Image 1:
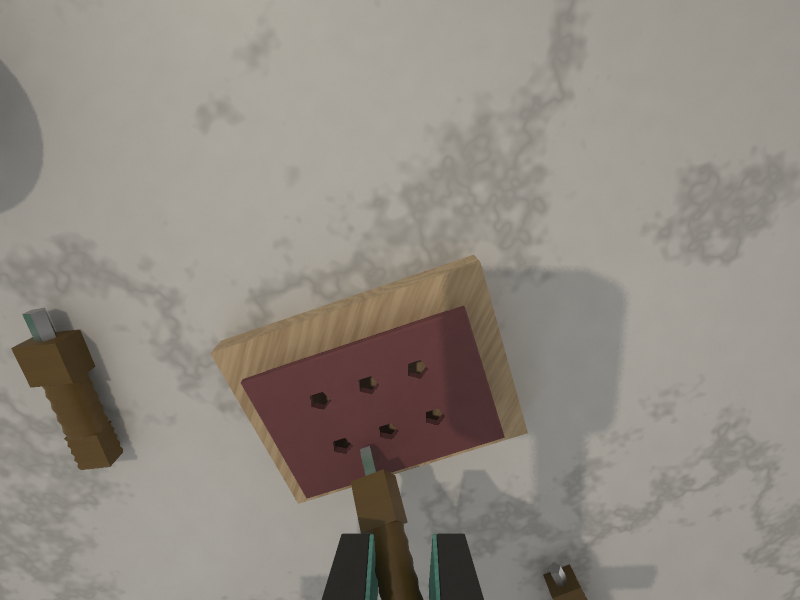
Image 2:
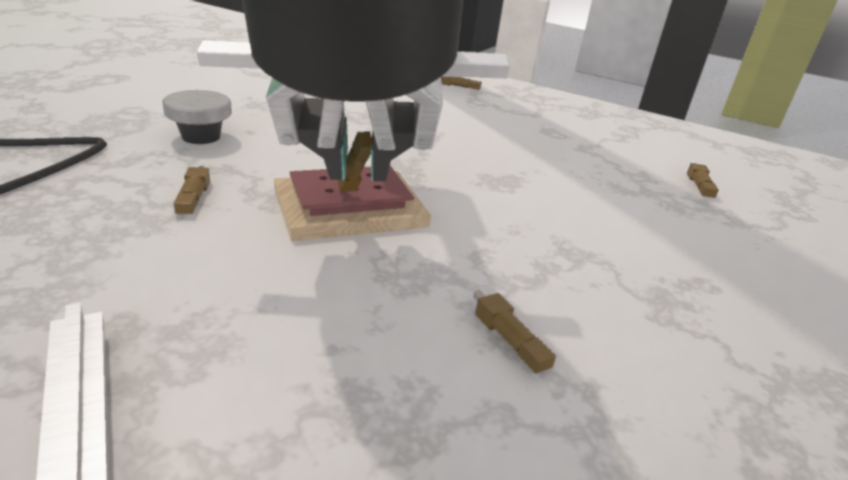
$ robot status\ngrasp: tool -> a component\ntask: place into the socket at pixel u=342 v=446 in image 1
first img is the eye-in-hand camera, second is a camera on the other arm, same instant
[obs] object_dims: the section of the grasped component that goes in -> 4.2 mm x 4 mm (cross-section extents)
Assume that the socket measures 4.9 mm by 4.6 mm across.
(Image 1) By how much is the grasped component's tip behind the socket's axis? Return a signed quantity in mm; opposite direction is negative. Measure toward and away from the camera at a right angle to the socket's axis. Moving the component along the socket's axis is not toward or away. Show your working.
Image 1: tip at (367, 448), socket at (342, 446)
Image 2: tip at (342, 189), socket at (329, 190)
Let g be the gap along the axis, d the offset away from image 1's camera, and s the offset to the right in image 1
s ≈ 6.0 mm
In image 1 it looks 0.0 mm out along the axis: 0.65 g + 0.76 d - 0.03 s = 0.0
In image 2 it looks 1.0 mm out along the axis: 0.89 g - 0.44 d - 0.1 s = 1.0
Solving: g = 1.3 mm, d = -0.9 mm
Final answer: -0.9

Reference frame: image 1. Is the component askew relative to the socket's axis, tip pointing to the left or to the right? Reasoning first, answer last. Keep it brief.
Tip at (367, 448)
20 mm back along its center line: (388, 541)
If it were straight, that would be at (363, 520)
The difference has a component of 29.8 px to the right
At about 4.92 px/mm, that's 29.8 / 4.92 = 6.1 mm
Its back end leans asin(6.1 / 20) = 18° that way, so its tip points to the left
Final answer: left

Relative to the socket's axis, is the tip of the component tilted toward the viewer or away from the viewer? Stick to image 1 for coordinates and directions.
toward

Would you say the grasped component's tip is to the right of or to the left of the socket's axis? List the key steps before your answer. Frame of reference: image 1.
Tip at (367, 448), socket at (342, 446)
Gap along the axis ≈ 1.3 mm
Pushed straight in, it lands at (367, 445)
Its miss has a component of 24.8 px to the right
Scale that way ≈ 4.13 px/mm
Offset = 24.8 / 4.13 = 6.0 mm
Final answer: right
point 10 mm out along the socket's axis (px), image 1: (337, 477)
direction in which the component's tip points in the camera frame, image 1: [-0.28, -0.78, 0.56]
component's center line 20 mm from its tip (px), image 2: (352, 167)
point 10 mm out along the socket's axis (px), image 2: (330, 171)
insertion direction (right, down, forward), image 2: [-0.10, 0.85, 0.52]
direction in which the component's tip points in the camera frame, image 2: [-0.34, 0.39, 0.86]
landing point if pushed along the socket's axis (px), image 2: (342, 191)

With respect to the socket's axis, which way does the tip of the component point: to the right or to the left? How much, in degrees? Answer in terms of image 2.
left, 11°

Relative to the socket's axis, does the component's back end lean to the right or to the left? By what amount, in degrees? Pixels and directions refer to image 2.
right, 11°

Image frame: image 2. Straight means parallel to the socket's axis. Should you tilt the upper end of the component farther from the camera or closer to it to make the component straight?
farther

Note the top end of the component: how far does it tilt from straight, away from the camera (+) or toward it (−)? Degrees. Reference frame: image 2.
-34°
